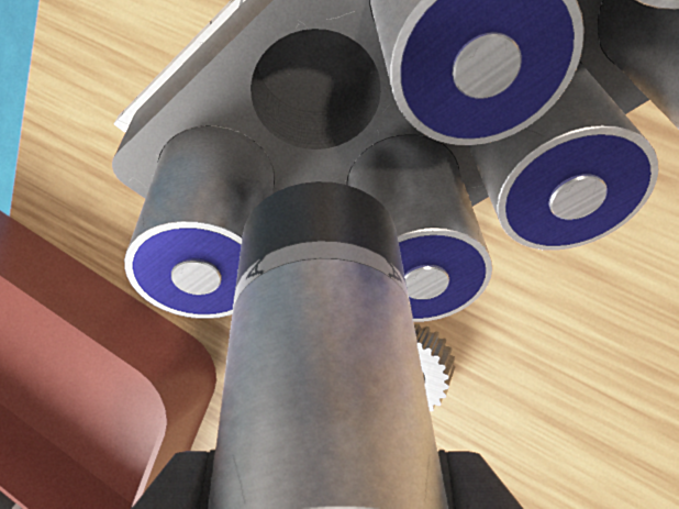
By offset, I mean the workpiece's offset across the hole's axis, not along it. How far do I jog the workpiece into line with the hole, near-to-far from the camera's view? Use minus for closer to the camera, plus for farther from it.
-12 mm
